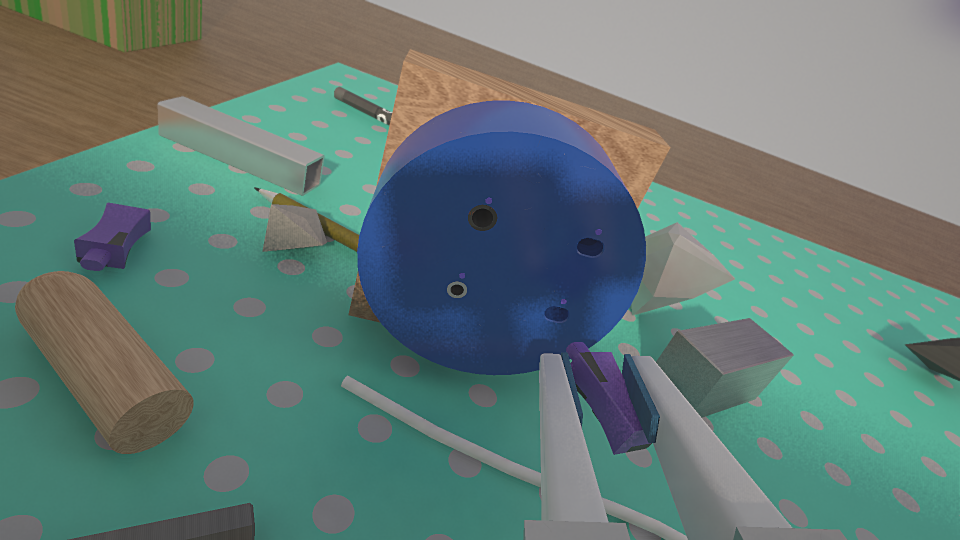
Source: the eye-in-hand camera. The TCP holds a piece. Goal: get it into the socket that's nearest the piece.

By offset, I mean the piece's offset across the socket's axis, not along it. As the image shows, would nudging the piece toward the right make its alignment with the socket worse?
Yes
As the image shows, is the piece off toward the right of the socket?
Yes
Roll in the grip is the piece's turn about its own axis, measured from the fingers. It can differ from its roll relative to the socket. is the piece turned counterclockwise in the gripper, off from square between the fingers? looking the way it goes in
no
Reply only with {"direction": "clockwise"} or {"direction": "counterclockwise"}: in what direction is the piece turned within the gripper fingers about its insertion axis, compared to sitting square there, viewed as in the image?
{"direction": "clockwise"}
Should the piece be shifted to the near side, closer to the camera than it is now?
Yes
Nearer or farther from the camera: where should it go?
nearer
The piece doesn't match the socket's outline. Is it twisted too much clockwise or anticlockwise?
clockwise
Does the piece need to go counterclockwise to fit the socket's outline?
Yes
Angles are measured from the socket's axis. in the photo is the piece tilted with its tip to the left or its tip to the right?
left
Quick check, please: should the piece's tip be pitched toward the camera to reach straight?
No
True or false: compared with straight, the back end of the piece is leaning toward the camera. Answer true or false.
false
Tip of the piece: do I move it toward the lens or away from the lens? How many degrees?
Away from the lens, 17°
